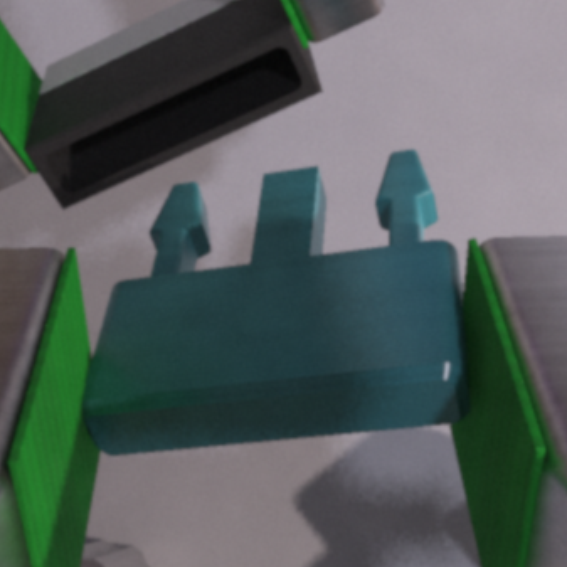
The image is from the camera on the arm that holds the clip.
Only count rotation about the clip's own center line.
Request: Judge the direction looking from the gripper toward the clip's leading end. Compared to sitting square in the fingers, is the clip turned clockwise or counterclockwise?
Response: Counterclockwise

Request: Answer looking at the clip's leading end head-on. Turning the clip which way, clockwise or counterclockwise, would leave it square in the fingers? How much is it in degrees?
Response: 13 degrees counterclockwise

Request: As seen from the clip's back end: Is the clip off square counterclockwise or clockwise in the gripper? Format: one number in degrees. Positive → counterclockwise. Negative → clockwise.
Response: 13
